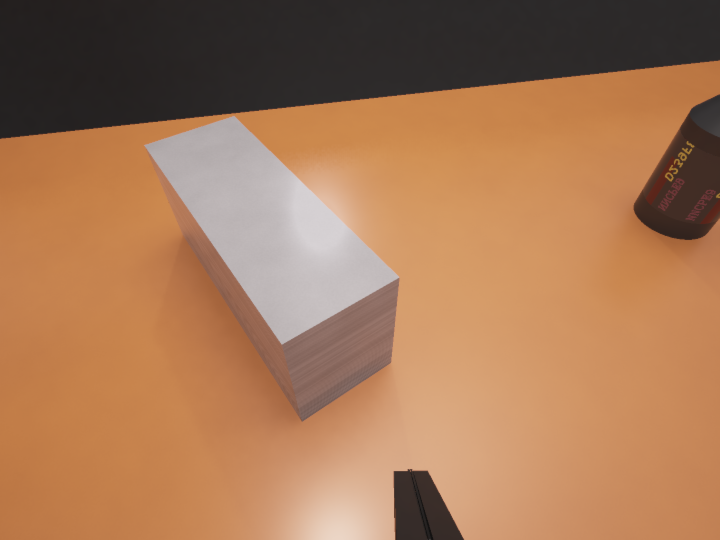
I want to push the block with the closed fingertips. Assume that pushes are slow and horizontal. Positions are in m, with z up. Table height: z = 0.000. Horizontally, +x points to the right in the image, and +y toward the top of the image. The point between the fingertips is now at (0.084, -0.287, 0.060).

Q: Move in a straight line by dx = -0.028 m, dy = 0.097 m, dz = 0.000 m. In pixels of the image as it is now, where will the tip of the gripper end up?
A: (333, 267)

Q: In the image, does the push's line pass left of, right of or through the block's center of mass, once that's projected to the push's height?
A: Right of it

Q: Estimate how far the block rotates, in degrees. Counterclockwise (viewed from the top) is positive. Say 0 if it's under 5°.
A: 8

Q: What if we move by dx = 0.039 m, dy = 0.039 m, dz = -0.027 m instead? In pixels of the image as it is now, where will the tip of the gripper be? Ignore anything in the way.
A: (488, 410)

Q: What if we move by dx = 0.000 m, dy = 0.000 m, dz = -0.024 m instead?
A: (404, 510)

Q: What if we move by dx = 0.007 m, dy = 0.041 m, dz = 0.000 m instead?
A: (419, 376)
